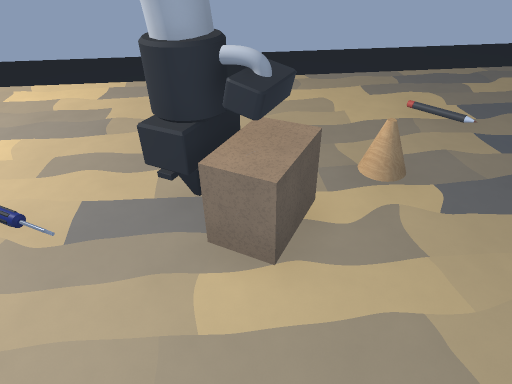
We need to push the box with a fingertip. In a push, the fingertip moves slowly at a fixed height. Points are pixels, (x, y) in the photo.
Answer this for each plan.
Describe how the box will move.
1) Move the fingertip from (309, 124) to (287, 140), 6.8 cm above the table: It slides along with almost no turn.
